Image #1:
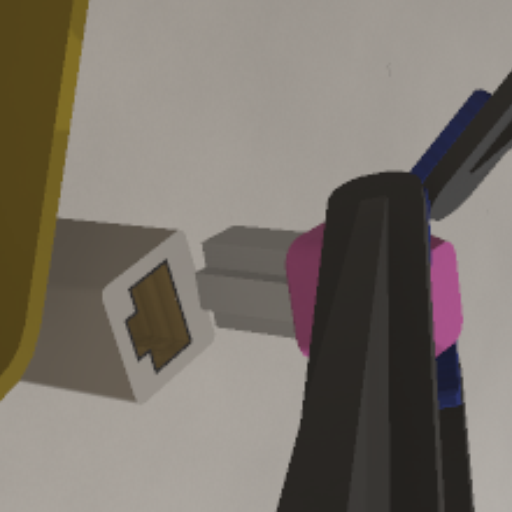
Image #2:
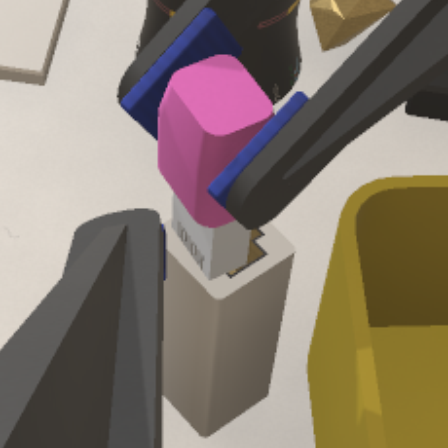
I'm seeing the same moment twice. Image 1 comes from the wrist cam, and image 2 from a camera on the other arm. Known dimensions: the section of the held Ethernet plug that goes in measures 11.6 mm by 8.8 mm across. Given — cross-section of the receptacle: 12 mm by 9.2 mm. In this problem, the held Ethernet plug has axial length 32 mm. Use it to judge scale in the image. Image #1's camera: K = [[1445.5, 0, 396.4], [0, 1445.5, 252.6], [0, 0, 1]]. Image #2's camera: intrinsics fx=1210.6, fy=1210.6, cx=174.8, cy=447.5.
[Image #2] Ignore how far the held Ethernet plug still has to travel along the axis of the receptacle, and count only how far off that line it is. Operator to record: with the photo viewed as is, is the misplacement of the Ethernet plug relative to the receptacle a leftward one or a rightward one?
Leftward
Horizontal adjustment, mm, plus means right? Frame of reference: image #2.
2 mm
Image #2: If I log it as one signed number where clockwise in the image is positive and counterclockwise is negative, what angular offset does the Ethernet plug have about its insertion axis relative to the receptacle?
9°
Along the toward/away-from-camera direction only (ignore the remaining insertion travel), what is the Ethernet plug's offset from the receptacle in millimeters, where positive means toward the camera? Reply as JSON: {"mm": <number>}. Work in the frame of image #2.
{"mm": 7}
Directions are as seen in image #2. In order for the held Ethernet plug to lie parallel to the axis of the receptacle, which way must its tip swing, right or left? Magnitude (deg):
0°
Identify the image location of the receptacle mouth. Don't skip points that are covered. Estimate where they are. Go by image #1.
(161, 316)
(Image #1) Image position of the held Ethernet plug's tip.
(223, 275)
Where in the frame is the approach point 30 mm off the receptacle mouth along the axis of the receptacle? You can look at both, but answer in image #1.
(353, 343)
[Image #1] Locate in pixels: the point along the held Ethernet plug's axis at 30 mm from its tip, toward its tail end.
(421, 299)
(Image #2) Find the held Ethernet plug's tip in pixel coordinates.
(208, 246)
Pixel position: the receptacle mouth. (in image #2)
(223, 240)
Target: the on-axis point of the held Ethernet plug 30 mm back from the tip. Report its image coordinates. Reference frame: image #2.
(220, 106)
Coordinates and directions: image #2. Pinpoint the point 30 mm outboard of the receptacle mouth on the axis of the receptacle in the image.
(237, 106)
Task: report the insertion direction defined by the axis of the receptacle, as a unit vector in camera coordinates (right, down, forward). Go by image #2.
[-0.03, 0.47, 0.88]
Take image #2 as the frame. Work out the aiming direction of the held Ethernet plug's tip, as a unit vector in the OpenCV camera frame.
[-0.03, 0.47, 0.88]
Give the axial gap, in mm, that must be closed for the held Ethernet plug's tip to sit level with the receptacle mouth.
7 mm
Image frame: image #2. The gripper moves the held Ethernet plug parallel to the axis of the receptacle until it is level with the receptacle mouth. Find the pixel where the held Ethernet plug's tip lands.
(206, 272)
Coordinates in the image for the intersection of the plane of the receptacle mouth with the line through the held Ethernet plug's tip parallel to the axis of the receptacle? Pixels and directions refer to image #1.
(183, 271)
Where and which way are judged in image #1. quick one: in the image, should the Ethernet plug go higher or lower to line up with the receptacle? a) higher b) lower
b
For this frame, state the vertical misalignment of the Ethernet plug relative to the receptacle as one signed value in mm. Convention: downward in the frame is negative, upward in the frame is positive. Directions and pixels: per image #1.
+6 mm
